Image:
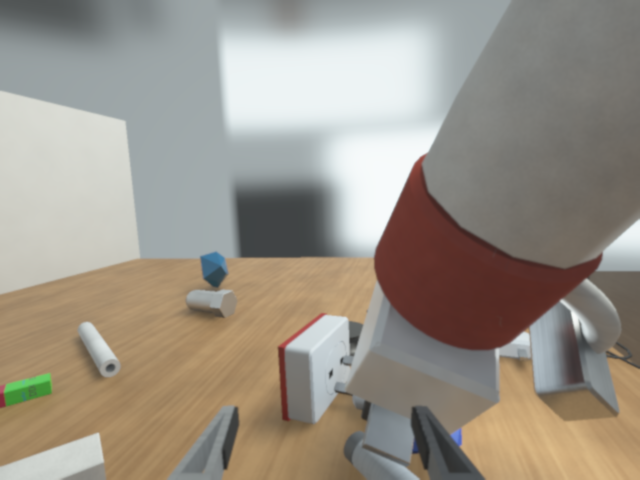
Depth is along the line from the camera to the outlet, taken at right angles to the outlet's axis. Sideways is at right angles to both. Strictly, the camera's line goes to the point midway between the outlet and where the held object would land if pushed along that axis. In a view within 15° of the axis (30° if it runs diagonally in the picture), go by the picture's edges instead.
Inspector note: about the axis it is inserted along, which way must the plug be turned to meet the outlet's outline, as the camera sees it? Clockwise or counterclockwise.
clockwise

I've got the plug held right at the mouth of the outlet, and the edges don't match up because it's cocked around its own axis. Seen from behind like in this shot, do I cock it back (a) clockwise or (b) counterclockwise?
a

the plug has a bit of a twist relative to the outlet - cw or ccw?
ccw

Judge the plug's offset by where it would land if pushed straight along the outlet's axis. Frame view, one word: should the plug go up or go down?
up

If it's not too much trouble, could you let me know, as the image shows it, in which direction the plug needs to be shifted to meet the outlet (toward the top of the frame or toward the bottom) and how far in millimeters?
Toward the top of the frame, 3.8 mm
